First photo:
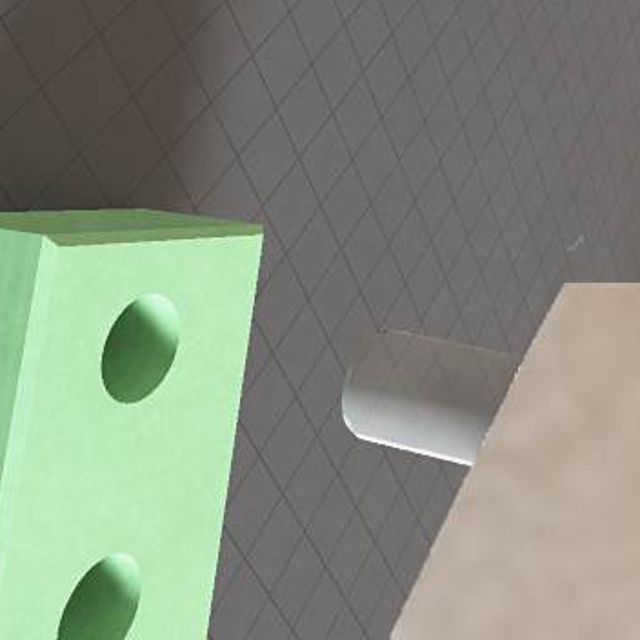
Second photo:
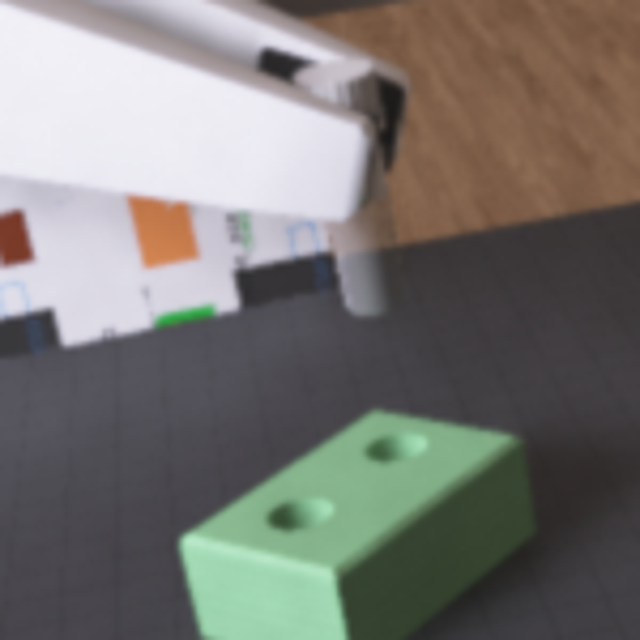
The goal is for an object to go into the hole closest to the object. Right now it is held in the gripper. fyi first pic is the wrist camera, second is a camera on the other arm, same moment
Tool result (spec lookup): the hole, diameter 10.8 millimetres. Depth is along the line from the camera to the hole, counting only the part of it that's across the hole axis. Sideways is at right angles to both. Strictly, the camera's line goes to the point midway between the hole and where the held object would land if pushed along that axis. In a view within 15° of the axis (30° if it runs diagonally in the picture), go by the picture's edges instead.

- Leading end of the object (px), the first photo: (369, 381)
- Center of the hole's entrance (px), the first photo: (141, 348)
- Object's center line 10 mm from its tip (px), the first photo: (461, 402)
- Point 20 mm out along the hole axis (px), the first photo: (305, 378)
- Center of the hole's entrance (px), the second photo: (395, 447)
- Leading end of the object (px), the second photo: (378, 304)
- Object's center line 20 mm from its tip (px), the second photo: (355, 189)
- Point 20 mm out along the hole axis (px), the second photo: (376, 339)
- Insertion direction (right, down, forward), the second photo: [0.12, 0.88, 0.46]
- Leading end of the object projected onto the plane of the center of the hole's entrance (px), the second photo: (403, 447)
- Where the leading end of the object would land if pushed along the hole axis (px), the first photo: (152, 342)
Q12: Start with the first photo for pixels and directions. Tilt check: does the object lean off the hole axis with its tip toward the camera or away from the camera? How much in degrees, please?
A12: Toward, 1.4 degrees
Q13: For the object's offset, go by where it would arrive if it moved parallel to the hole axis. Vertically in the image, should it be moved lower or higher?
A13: Lower
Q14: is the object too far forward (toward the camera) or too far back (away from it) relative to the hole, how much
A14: too far back, 1.3 mm
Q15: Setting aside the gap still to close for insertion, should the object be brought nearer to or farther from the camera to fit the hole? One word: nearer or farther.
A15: nearer
